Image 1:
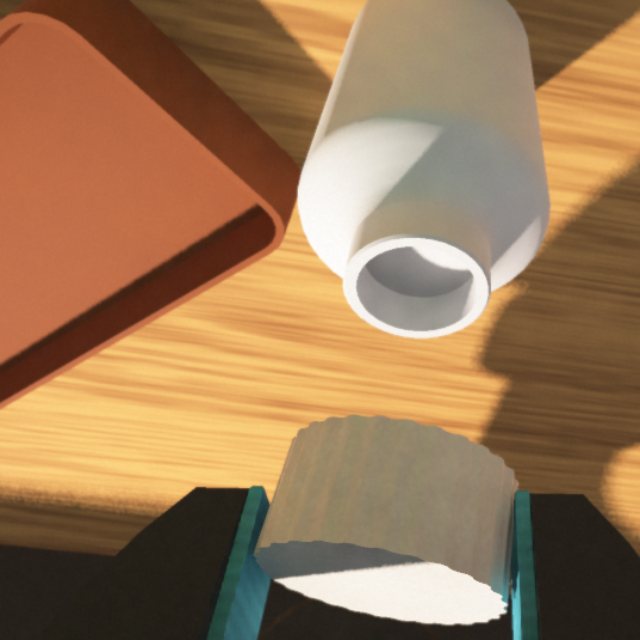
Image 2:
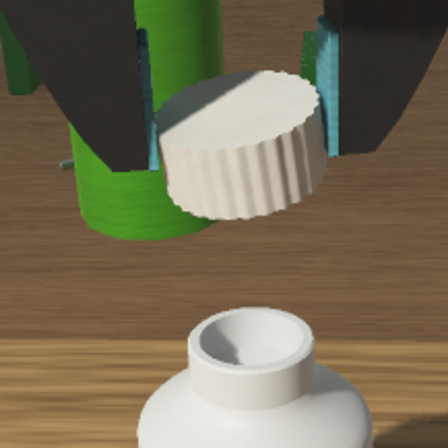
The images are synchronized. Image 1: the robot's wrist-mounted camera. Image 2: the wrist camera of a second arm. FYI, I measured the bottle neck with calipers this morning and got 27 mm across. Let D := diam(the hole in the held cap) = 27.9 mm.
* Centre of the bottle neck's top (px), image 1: (416, 291)
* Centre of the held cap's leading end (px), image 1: (403, 470)
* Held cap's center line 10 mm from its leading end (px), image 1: (387, 547)
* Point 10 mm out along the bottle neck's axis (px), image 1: (412, 334)
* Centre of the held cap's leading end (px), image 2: (247, 175)
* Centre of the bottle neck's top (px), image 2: (251, 337)
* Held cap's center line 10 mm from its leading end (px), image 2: (239, 129)
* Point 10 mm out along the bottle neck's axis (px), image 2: (249, 295)
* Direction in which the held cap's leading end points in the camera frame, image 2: [0.15, 0.78, 0.61]
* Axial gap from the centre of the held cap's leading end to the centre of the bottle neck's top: 35.6 mm
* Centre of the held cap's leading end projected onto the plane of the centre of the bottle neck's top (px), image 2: (253, 332)
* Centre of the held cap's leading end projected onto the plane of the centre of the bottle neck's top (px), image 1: (420, 283)
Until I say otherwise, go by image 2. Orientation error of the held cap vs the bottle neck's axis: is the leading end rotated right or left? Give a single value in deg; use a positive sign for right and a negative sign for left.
7
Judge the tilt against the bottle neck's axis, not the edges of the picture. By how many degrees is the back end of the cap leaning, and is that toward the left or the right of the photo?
7°, toward the left.
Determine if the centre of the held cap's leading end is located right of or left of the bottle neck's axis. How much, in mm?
Right, 0.6 mm
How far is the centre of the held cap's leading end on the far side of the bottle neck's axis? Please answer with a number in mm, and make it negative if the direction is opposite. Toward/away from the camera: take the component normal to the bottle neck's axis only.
2.0
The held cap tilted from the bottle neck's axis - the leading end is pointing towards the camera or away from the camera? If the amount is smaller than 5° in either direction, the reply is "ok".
Away
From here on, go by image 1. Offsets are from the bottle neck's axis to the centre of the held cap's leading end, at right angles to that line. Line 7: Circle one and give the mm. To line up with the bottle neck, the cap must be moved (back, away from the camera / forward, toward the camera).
Back, away from the camera, 2.0 mm
